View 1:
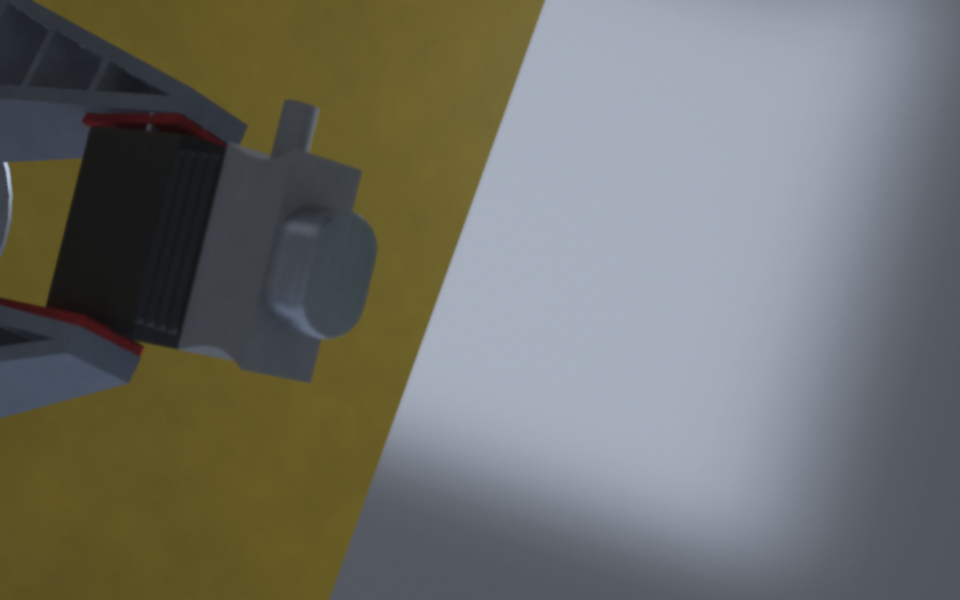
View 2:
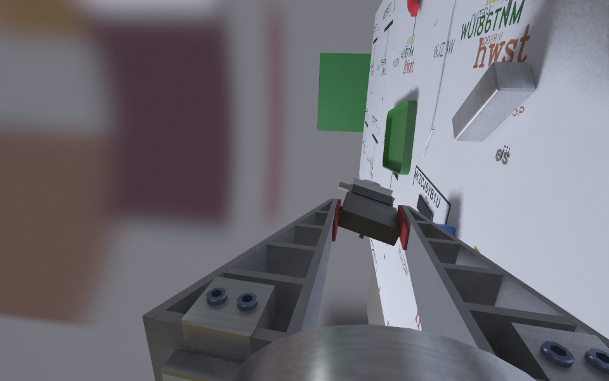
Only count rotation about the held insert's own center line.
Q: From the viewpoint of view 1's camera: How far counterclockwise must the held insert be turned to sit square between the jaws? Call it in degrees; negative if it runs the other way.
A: -14
